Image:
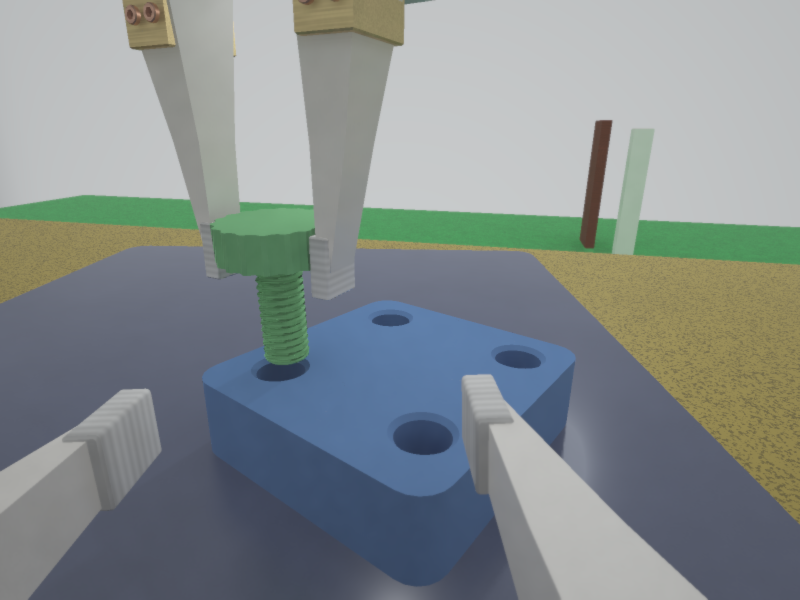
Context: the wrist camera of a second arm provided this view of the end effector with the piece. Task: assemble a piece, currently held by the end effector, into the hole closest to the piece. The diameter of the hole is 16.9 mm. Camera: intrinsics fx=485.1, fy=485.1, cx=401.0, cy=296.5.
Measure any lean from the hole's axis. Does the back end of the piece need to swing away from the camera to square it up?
Yes

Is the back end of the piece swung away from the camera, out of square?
No

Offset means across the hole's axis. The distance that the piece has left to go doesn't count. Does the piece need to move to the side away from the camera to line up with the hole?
No

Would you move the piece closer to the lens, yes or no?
Yes

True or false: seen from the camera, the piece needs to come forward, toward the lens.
True

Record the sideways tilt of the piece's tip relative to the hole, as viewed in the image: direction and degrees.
Right, 1.6°

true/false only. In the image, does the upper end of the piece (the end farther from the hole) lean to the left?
true

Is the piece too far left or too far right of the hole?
right

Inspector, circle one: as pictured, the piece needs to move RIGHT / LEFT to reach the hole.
Left

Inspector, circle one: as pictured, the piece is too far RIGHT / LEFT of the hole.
Right
